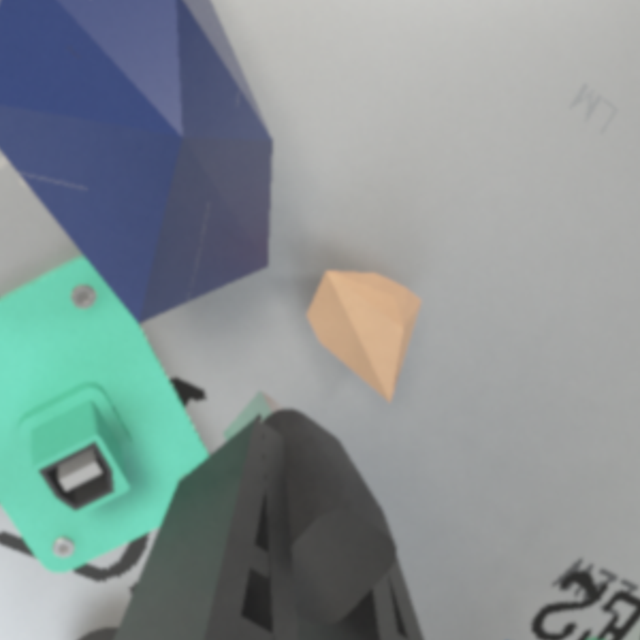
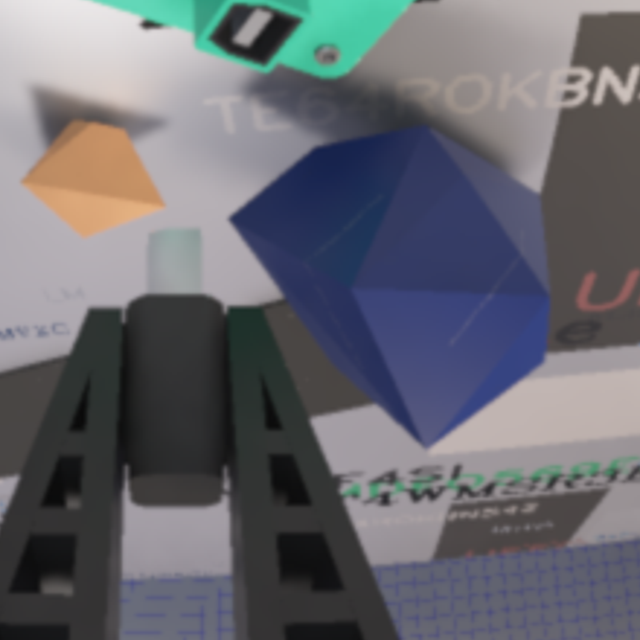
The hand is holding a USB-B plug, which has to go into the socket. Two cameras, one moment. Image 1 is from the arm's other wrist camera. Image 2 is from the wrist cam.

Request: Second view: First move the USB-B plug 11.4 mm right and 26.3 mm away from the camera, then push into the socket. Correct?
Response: Not yet. That move goes the wrong way. Roll the USB-B plug 25 degrees clockwise, as seen from its back end. Move the USB-B plug 11.4 mm right and 26.3 mm towards the camera. Then push it straight in.
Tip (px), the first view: (260, 424)
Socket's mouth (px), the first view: (81, 479)
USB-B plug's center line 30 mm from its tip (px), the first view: (316, 539)
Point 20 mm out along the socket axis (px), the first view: (89, 549)
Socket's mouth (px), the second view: (252, 32)
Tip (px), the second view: (174, 242)
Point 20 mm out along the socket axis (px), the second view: (262, 157)
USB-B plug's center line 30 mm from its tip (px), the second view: (175, 445)
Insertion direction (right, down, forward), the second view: [0.00, -0.88, 0.47]
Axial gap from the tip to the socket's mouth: 14.4 mm
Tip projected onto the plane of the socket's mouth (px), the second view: (173, 160)
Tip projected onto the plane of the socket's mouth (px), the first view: (240, 383)

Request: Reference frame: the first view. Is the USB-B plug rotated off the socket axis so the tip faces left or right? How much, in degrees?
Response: 0 degrees

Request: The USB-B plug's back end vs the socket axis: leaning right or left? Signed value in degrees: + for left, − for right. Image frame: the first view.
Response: 0
